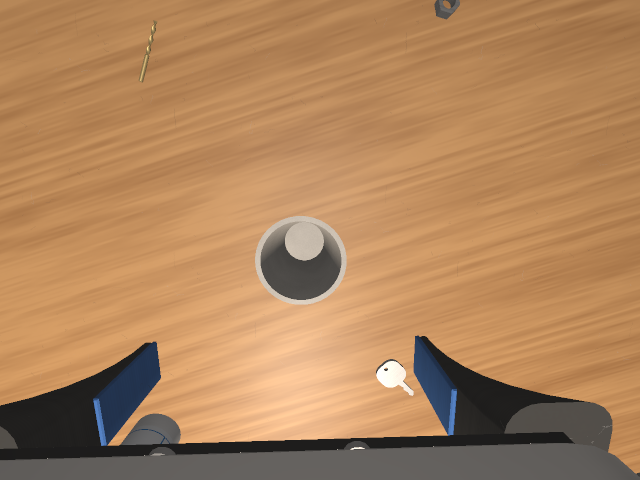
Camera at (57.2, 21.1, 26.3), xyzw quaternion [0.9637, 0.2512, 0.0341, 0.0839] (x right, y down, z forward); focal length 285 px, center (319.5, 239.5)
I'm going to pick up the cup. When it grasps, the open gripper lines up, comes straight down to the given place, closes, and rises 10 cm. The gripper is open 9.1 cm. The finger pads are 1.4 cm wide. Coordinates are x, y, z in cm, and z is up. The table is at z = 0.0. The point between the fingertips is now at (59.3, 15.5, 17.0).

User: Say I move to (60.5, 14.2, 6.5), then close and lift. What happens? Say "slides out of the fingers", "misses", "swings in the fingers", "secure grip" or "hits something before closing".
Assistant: slides out of the fingers

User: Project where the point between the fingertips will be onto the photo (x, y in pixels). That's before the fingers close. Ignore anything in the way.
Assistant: (305, 293)

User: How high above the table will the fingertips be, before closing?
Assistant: 6.5 cm
